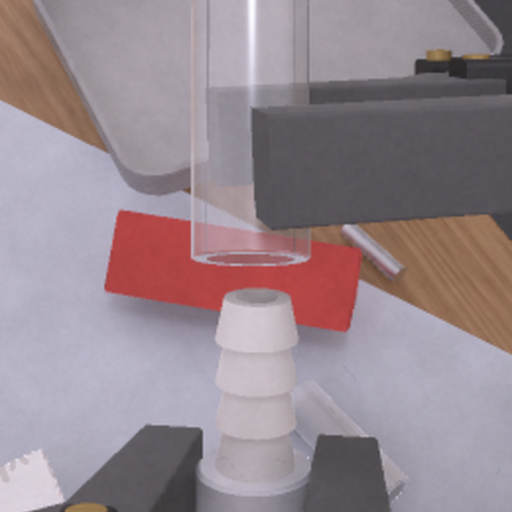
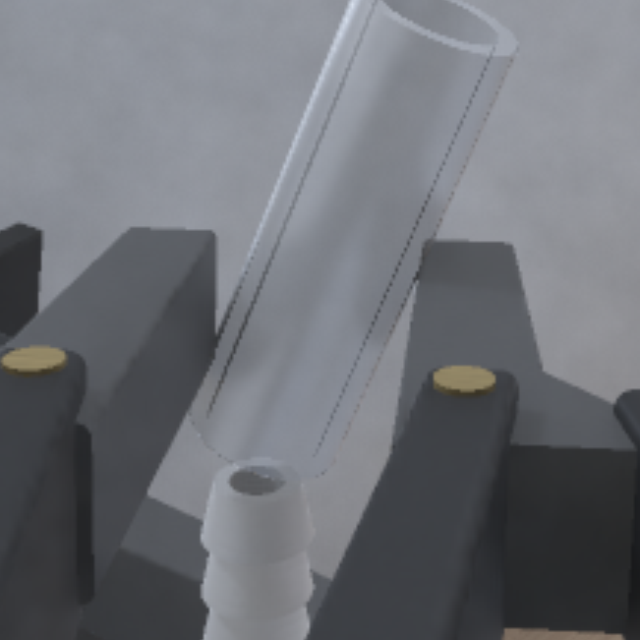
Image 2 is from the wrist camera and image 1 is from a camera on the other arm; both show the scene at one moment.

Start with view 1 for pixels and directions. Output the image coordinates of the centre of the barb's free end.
[257, 297]
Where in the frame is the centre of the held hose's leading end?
[250, 259]
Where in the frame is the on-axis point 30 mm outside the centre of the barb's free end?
[259, 77]
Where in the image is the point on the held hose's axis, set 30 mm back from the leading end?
[250, 46]
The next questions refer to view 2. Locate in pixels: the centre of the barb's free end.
[257, 480]
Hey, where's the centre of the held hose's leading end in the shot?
[263, 429]
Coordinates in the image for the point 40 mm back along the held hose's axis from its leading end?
[404, 95]
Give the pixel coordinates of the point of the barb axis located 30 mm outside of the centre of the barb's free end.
[257, 208]
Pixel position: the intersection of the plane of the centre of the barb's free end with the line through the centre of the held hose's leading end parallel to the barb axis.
[263, 476]
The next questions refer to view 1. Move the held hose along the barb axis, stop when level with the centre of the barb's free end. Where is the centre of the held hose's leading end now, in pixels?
[250, 296]
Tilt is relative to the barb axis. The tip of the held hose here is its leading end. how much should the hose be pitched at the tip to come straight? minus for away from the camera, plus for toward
-21°
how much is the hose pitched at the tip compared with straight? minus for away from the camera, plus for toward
+21°
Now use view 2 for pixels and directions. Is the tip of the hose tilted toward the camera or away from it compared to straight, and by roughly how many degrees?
Away from the camera, 8°
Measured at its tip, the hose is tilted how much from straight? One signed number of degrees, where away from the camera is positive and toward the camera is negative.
+8°
